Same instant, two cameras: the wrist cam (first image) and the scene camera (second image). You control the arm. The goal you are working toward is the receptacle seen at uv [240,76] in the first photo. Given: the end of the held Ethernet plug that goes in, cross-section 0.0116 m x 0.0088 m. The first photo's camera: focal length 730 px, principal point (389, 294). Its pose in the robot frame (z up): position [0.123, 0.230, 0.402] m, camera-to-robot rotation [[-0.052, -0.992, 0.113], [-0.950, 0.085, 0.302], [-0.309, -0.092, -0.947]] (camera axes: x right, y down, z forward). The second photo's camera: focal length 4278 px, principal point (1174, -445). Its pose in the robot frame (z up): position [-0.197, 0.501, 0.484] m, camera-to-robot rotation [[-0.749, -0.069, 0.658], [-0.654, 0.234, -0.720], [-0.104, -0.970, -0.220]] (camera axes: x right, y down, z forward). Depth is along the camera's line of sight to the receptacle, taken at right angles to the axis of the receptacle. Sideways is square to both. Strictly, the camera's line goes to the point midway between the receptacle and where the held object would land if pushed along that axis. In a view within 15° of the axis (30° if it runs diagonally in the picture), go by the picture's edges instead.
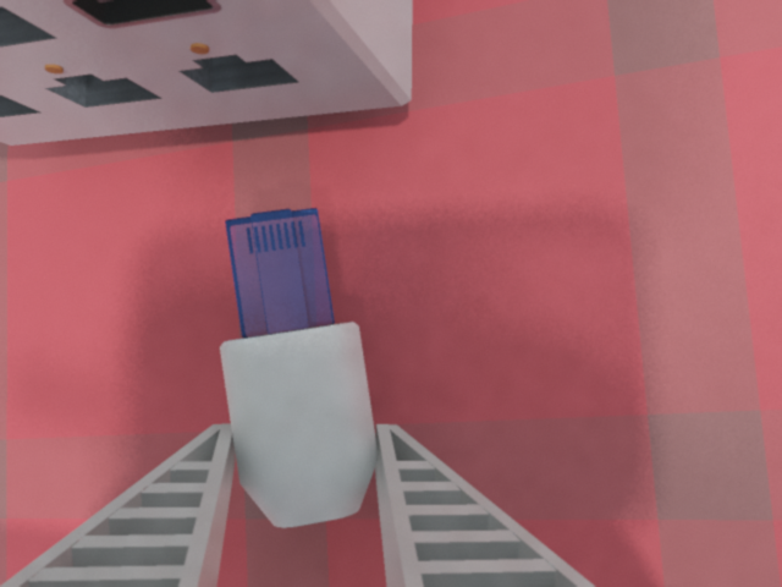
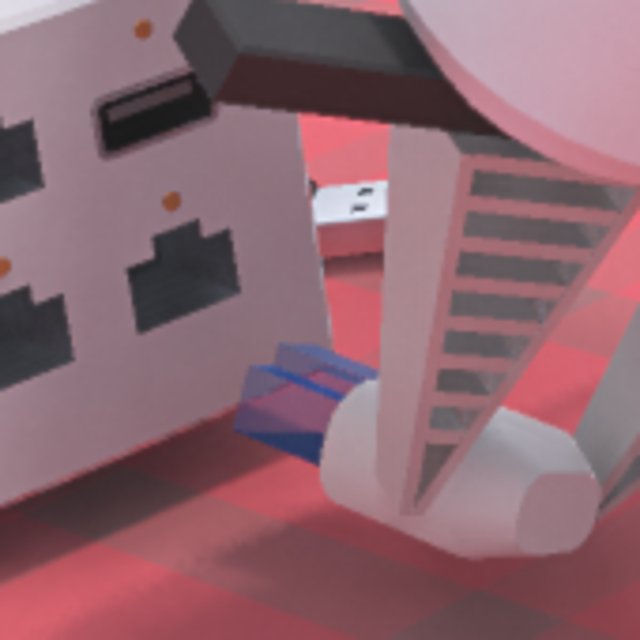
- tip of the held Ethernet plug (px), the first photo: (272, 216)
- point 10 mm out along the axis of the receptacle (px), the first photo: (237, 158)
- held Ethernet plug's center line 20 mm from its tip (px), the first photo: (295, 370)
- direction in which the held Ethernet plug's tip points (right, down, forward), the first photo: [-0.15, -0.99, 0.02]
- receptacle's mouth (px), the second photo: (184, 281)
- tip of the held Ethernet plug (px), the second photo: (281, 397)
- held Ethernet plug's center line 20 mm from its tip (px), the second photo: (421, 455)
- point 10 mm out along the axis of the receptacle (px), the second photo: (238, 301)
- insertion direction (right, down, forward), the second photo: [-0.70, -0.08, 0.71]
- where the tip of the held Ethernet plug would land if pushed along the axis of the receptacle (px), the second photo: (198, 363)
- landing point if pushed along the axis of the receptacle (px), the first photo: (275, 102)
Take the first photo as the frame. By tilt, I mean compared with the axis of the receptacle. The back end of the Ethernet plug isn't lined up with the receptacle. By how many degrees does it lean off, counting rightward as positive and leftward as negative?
+10°
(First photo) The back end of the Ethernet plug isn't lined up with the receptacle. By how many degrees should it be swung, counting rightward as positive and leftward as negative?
-10°
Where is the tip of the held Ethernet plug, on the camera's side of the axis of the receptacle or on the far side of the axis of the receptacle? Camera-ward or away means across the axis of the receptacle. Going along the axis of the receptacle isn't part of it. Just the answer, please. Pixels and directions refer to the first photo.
far side
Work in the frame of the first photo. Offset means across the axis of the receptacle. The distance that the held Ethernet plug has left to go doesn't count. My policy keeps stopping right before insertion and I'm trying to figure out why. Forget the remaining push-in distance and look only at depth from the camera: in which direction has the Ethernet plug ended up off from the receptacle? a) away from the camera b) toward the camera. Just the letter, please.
a
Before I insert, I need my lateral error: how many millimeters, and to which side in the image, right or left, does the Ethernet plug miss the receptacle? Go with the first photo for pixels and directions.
4 mm, right
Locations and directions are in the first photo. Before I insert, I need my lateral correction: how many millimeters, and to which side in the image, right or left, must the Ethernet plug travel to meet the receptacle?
4 mm, left
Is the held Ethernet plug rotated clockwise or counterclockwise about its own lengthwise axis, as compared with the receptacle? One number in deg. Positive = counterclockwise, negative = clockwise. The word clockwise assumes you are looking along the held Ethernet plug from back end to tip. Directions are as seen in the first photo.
-24
